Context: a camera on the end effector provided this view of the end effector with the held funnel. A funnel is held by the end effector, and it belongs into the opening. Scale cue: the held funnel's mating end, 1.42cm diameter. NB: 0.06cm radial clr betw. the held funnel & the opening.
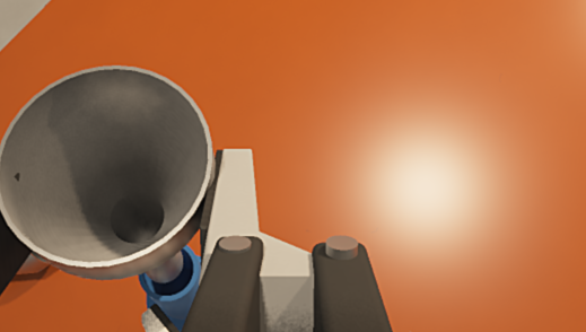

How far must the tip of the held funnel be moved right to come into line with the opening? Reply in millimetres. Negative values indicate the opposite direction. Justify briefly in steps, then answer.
Tip at (163, 263), opening at (168, 269)
Gap along the axis ≈ 8.2 mm
Pushed straight in, it lands at (168, 269)
Its miss has a component of 0.3 px right
Scale that way ≈ 3.31 px/mm
Offset = 0.3 / 3.31 = 0.1 mm
Final answer: -0.1
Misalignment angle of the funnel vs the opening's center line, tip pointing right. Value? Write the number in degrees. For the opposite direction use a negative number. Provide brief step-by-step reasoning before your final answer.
Tip at (163, 263)
50 mm back along its center line: (131, 206)
If it were straight, that would be at (122, 206)
The difference has a component of 8.4 px right
At about 4.48 px/mm, that's 8.4 / 4.48 = 1.9 mm
Its tail end leans asin(1.9 / 50) = 2° that way, so its tip points left
Final answer: -2
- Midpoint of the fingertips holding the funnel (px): (130, 190)
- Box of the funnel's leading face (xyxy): [144, 243, 183, 282]
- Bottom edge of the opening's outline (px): (166, 296)
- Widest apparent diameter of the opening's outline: 53 px
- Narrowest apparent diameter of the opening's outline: 49 px
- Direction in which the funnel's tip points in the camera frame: [0.02, 0.46, 0.89]
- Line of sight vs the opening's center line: 17°
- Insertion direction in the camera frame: [0.06, 0.46, 0.89]
